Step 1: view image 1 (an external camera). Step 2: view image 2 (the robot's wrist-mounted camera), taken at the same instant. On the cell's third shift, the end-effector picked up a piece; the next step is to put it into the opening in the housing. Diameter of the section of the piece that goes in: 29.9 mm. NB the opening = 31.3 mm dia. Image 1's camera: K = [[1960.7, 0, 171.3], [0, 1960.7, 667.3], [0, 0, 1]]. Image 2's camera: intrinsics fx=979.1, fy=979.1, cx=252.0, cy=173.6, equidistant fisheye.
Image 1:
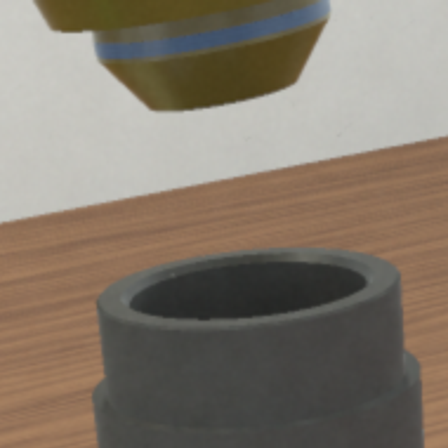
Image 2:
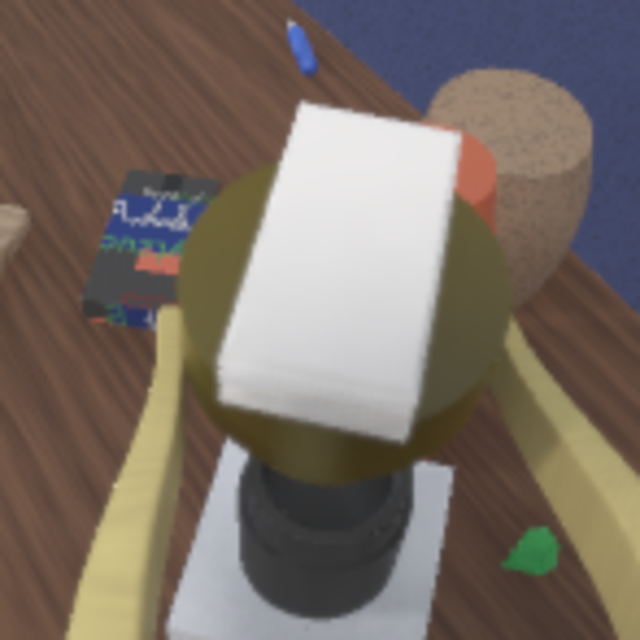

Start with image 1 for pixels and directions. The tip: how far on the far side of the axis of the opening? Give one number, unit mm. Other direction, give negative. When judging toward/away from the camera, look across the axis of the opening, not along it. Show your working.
Image 1: tip at (222, 93), opening at (247, 284)
Image 2: tip at (324, 421), opening at (330, 468)
Let g be the gap along the axis, d the offset away from image 1's camera, and s the offset to the right in image 1
s ≈ -1.0 mm
In image 1 it looks 24.0 mm out along the axis: 0.97 g + 0.24 d = 24.0
In image 2 it looks -2.6 mm across the axis (right is positive): -0.96 d - 0.28 s = -2.6
Solving: g = 24.0 mm, d = 3.0 mm
Final answer: +3.0

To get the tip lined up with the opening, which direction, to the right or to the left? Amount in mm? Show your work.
Tip at (222, 93), opening at (247, 284)
Gap along the axis ≈ 24.0 mm
Pushed straight in, it lands at (239, 279)
Its miss has a component of 7.8 px to the left
Scale that way ≈ 7.61 px/mm
Offset = 7.8 / 7.61 = 1.0 mm
Final answer: 1.0 mm right

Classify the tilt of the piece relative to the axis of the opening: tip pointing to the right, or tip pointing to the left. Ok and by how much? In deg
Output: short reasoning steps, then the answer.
Tip at (222, 93)
10 mm back along its center line: (209, 12)
If it were straight, that would be at (215, 11)
The difference has a component of 6.7 px to the left
At about 8.01 px/mm, that's 6.7 / 8.01 = 0.8 mm
Its top leans asin(0.8 / 10) = 5° that way, so its tip points to the right
Final answer: 5 degrees right
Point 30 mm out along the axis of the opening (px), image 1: (227, 47)
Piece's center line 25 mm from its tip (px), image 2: (333, 365)
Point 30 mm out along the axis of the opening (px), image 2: (339, 401)
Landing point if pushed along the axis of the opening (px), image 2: (318, 473)

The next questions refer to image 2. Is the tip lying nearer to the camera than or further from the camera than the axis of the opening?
Nearer

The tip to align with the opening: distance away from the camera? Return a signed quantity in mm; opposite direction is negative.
+1.8
